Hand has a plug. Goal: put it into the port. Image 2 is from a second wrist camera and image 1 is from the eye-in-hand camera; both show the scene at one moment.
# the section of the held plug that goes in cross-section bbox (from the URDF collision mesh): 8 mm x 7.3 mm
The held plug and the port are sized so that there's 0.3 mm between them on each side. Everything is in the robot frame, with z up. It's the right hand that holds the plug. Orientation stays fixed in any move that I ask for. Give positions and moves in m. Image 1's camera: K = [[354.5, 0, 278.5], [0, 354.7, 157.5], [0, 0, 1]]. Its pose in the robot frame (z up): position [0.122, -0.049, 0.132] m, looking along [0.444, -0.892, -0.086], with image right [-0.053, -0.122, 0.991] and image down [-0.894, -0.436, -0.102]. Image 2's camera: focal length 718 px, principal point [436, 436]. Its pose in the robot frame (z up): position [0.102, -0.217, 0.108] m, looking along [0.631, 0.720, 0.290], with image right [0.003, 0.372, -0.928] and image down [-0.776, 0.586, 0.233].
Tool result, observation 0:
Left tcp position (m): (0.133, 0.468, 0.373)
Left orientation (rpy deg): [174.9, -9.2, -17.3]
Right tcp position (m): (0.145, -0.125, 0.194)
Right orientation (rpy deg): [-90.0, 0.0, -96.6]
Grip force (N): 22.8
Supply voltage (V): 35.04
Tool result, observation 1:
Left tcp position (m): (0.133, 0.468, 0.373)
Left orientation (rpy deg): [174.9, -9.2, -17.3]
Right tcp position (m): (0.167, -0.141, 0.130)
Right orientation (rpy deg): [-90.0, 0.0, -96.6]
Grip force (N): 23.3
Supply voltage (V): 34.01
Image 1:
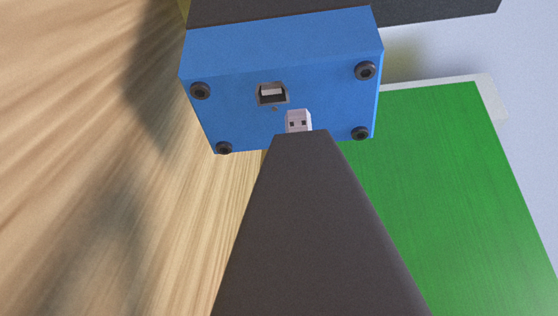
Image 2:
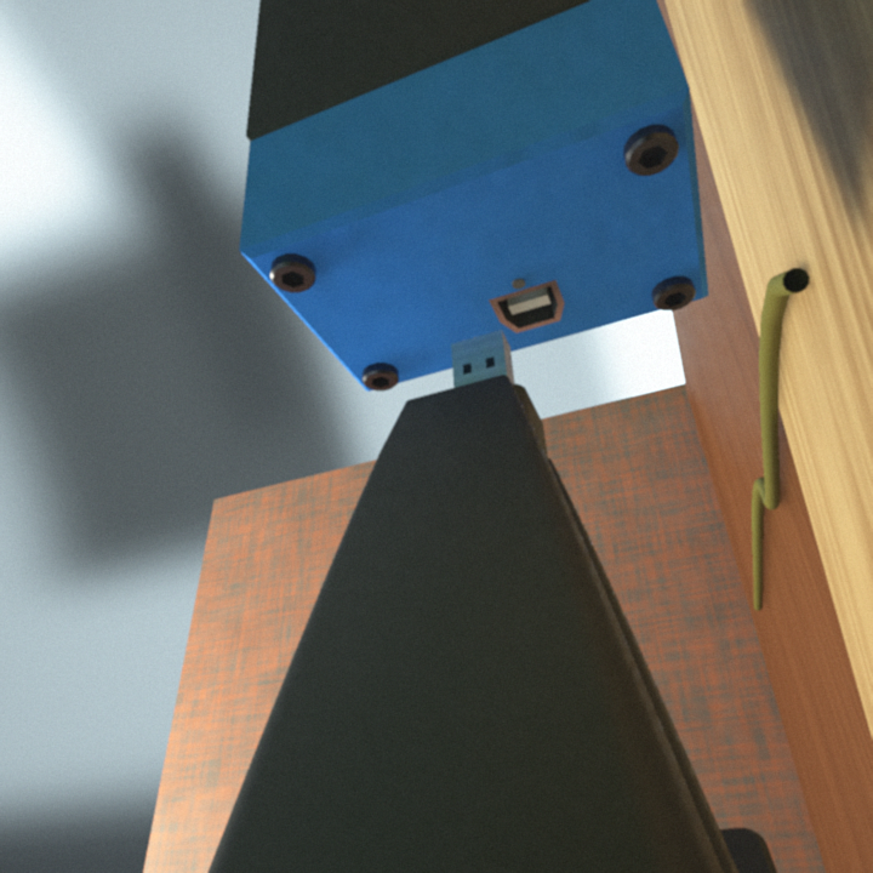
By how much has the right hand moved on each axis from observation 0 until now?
(0.022, -0.016, -0.064)
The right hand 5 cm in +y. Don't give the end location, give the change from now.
(0.000, 0.050, 0.000)
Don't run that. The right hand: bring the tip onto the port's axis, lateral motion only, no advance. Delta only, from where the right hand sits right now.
(0.001, 0.003, -0.007)
